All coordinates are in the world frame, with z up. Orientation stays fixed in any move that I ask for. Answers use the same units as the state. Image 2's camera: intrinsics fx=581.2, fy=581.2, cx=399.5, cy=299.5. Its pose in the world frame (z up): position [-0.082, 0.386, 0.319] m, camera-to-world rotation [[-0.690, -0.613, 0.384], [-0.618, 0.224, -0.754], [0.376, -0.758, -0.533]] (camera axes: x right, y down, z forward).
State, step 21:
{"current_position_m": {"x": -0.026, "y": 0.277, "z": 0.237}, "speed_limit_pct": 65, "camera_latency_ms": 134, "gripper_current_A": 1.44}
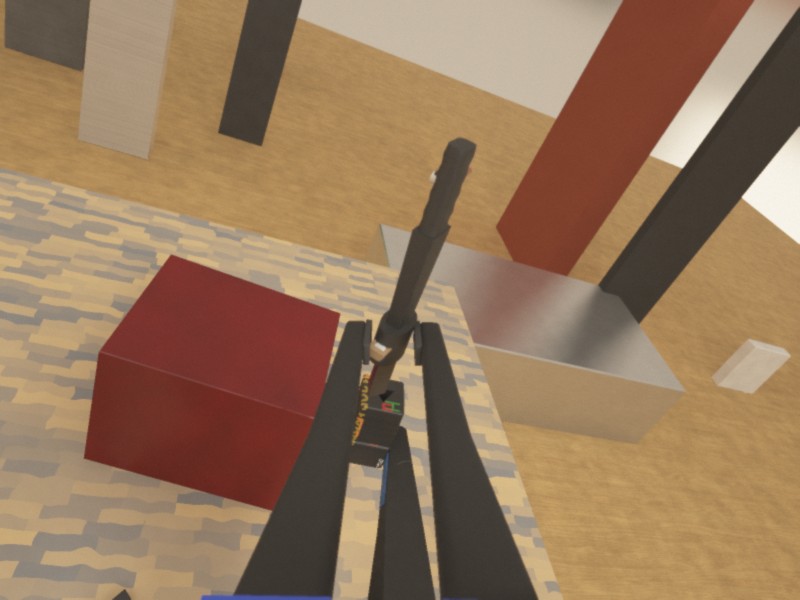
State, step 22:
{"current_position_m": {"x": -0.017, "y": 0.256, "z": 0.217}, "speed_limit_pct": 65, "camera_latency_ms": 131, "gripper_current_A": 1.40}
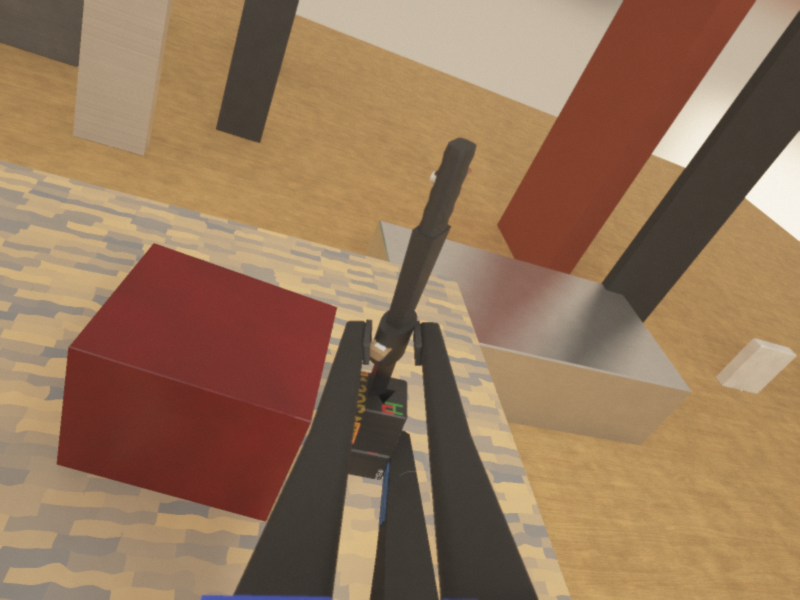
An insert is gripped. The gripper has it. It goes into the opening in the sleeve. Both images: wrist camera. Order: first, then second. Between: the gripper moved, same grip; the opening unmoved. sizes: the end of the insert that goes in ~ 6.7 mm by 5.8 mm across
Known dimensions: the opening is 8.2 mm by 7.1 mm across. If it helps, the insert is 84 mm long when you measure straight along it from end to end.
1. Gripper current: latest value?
1.40 A
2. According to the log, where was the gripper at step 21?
{"x": -0.026, "y": 0.277, "z": 0.237}
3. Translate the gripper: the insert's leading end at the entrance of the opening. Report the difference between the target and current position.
{"x": -0.003, "y": -0.002, "z": 0.000}
